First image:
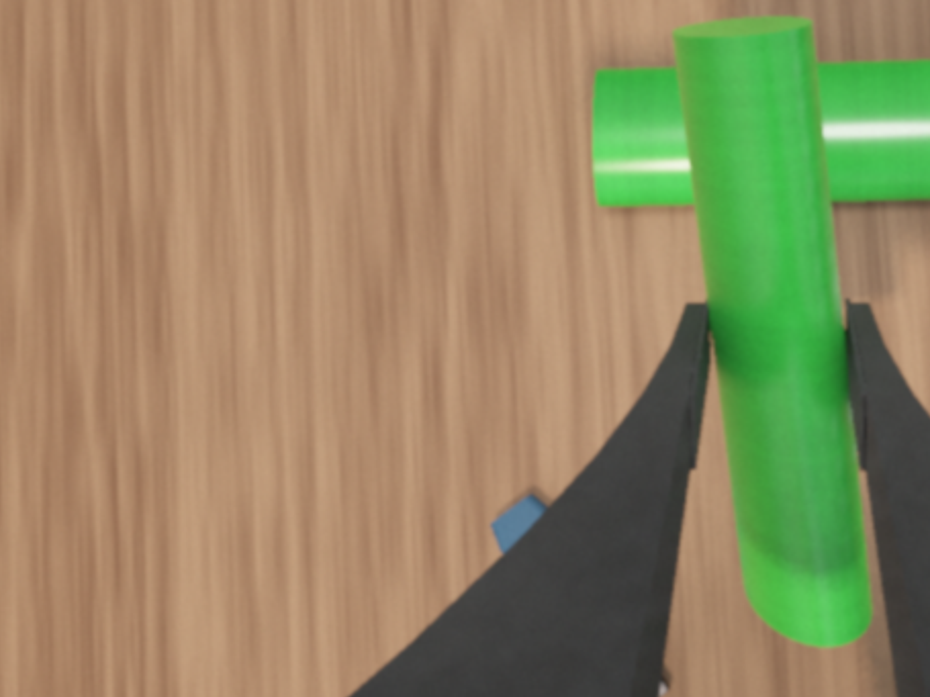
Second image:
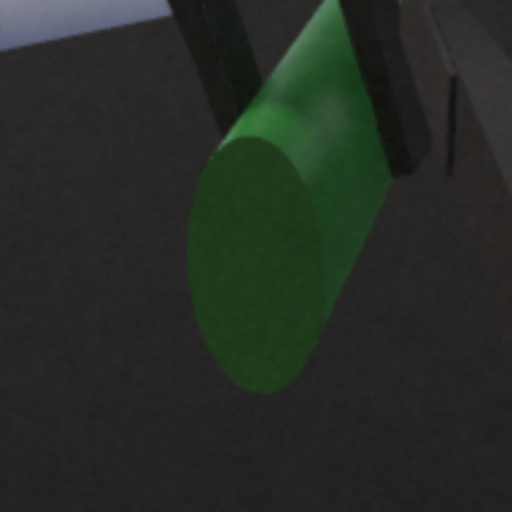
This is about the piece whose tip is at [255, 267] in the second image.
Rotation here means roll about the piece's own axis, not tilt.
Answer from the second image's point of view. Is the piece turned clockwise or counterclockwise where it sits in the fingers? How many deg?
clockwise, 16 degrees
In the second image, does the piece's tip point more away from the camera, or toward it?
toward
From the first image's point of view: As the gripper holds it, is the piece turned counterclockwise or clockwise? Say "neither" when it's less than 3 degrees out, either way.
counterclockwise
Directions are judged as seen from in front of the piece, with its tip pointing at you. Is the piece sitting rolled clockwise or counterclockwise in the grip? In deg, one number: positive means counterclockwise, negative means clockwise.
-16
